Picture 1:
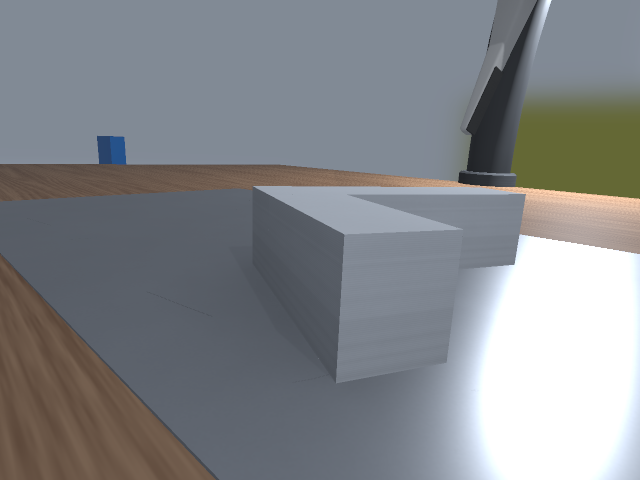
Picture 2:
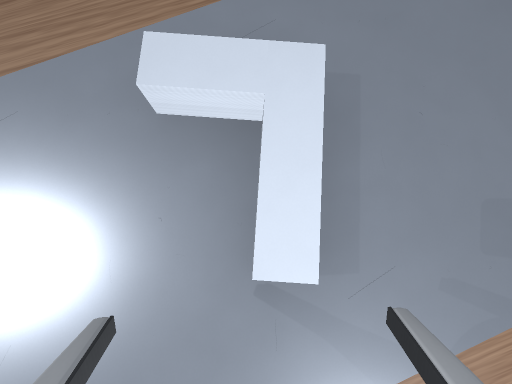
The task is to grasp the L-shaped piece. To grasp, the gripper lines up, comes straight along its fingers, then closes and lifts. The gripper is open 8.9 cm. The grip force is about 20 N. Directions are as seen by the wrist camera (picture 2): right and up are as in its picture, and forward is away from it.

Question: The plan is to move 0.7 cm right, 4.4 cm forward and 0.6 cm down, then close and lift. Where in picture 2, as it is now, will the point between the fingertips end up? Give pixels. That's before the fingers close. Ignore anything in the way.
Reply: [268, 291]

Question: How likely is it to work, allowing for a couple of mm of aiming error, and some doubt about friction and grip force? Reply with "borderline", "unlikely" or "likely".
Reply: unlikely

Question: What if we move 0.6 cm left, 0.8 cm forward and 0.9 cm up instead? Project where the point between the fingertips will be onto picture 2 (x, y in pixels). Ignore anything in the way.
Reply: [234, 285]

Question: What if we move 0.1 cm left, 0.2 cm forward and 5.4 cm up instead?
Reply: [249, 153]

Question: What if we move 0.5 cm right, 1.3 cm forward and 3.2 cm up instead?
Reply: [265, 218]

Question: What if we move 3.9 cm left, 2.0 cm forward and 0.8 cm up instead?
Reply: [153, 277]

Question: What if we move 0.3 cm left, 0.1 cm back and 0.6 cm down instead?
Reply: [242, 338]

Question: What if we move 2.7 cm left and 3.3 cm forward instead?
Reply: [193, 286]

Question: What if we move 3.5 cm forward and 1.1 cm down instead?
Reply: [253, 308]
